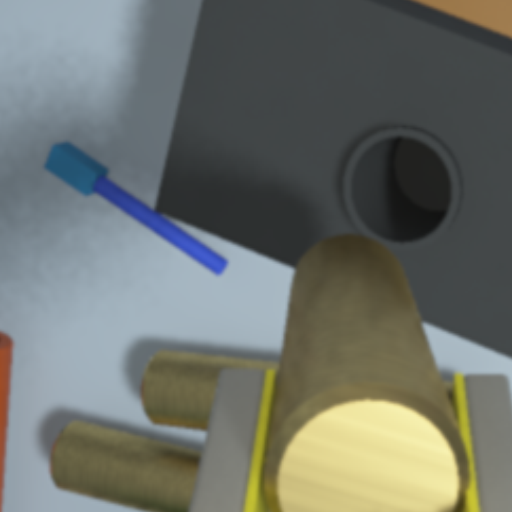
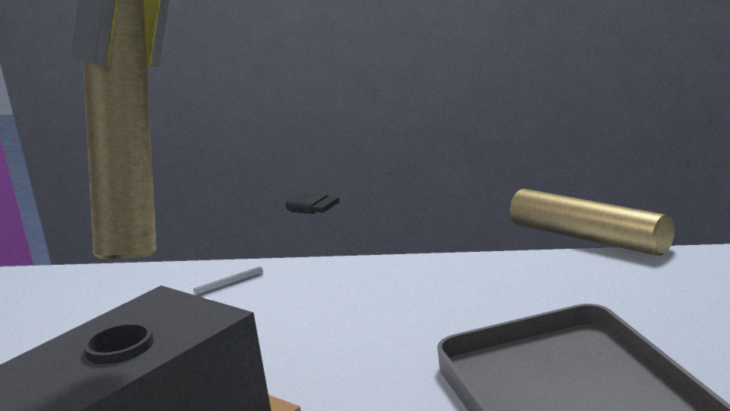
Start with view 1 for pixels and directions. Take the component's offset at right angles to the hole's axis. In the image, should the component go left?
No
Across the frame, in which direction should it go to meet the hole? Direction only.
right
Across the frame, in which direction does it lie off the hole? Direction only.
left
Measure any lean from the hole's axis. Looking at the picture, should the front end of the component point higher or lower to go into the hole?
higher
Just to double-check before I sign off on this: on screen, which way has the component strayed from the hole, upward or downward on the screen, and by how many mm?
Downward, 17 mm
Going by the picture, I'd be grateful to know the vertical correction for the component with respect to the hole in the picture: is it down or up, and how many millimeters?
Up, 17 mm
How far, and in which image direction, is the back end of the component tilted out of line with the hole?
17° to the right
